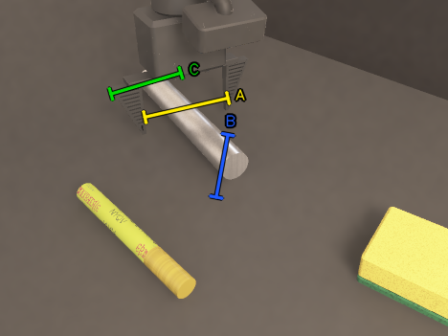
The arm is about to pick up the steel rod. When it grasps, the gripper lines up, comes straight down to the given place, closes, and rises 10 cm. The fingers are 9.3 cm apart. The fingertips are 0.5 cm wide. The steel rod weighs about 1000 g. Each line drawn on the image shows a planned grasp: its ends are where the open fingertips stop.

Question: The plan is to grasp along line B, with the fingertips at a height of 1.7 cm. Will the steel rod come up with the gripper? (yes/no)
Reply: no
